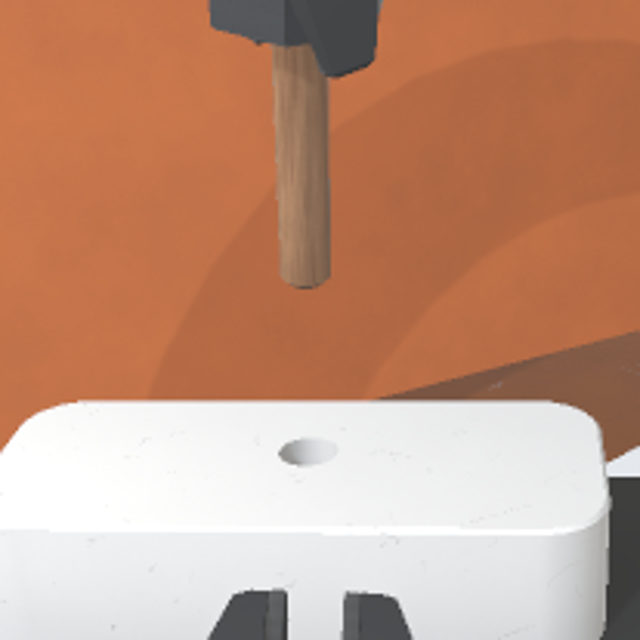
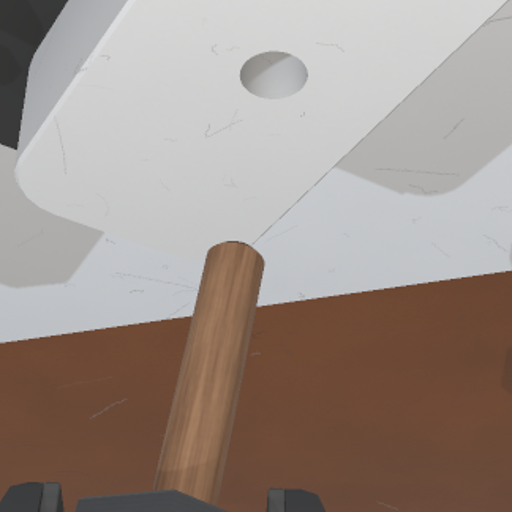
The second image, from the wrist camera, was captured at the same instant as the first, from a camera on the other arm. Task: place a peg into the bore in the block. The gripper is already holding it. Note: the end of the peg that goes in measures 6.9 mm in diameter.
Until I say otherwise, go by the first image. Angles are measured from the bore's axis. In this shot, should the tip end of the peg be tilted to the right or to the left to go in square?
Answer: It should be tilted to the right.

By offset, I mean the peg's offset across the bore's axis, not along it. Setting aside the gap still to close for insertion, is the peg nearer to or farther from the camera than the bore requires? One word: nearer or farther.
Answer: nearer

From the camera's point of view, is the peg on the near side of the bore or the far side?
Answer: The near side.

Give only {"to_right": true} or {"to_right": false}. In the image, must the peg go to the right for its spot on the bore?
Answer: {"to_right": false}

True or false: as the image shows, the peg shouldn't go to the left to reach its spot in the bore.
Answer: False

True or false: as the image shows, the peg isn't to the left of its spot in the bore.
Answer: True

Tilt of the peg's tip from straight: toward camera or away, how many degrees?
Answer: Away, 9°

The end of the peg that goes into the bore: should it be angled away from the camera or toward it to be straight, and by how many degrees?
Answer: Toward the camera, 9°

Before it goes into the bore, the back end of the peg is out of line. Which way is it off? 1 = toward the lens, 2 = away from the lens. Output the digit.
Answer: 1
